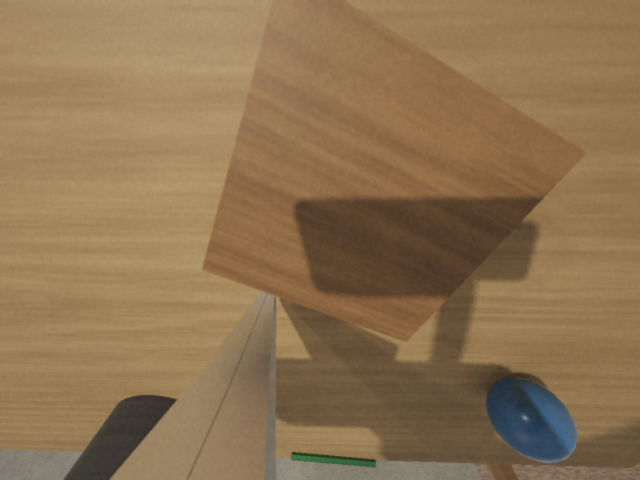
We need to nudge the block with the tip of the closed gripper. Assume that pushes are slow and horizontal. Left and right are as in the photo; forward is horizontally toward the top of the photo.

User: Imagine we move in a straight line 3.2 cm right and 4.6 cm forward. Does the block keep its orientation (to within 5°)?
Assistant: Yes

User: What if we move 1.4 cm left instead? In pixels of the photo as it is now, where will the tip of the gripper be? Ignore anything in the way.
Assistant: (238, 294)

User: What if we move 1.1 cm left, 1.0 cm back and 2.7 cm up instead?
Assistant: (227, 366)

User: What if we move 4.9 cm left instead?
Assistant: (160, 293)
